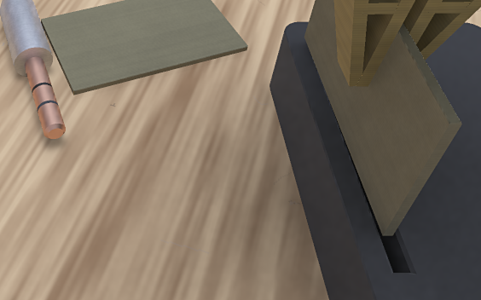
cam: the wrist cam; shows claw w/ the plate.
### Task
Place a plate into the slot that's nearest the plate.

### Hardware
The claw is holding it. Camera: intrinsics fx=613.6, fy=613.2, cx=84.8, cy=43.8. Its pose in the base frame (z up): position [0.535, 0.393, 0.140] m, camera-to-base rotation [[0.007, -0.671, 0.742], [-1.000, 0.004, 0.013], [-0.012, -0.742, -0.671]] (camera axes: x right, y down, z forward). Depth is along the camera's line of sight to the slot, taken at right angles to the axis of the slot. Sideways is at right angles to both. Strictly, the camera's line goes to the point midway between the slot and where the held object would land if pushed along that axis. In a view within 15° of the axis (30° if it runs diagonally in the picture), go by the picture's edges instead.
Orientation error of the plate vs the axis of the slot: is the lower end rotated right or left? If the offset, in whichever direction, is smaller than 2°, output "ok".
ok
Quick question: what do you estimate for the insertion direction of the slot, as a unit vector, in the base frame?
[0.00, 0.00, -1.00]
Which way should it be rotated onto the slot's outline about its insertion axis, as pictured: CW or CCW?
CW
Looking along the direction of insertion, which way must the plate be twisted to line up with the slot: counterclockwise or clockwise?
clockwise
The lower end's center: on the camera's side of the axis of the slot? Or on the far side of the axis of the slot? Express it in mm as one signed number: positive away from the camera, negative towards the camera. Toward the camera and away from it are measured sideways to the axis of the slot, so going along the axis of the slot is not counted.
5
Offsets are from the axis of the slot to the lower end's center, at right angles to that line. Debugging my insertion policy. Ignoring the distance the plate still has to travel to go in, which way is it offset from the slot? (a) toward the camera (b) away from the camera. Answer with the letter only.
b
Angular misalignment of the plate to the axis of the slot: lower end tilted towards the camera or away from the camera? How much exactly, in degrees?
2° away
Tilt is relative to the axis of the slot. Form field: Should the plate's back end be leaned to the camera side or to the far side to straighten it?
The back end should be leaned 2° to the far side.
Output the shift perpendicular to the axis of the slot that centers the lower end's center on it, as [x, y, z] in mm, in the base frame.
[-6.9, -1.4, 0.0]
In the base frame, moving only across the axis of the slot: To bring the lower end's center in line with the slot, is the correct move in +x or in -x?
-x
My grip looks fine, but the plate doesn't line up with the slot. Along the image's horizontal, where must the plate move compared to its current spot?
To the right of it.
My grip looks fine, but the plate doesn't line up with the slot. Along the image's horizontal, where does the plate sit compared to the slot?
To the left of it.
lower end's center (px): [341, 122]
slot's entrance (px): [355, 146]
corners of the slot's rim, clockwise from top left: [314, 56], [326, 56], [412, 271], [394, 270]
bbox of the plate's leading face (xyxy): [304, 38, 391, 233]
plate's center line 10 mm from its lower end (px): [352, 94]
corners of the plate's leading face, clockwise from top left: [304, 38], [312, 38], [391, 233], [381, 233]
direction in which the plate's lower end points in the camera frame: [0.03, 0.72, 0.69]
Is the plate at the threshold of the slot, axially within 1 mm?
yes
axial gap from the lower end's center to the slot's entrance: 1 mm
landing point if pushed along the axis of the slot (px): [340, 124]
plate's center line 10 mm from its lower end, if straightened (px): [353, 94]
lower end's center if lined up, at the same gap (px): [356, 144]
